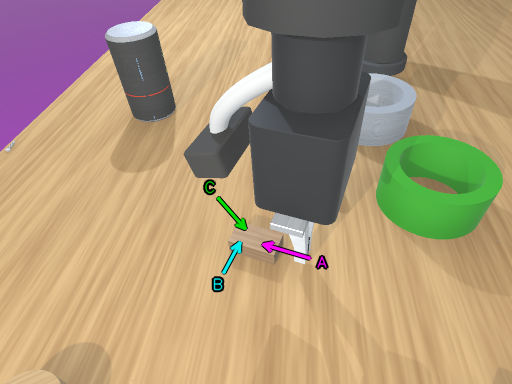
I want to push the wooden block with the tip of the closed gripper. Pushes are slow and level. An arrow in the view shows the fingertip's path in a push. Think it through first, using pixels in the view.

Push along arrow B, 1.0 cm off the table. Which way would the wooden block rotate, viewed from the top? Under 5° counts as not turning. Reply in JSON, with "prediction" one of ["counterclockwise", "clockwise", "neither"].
Center of mass: (256, 242)
Path: (223, 272) to (239, 243)
Looking along the push, its line passes 1.4 cm left of the center of mass.
Pushing on the left turns it clockwise.
Answer: {"prediction": "clockwise"}
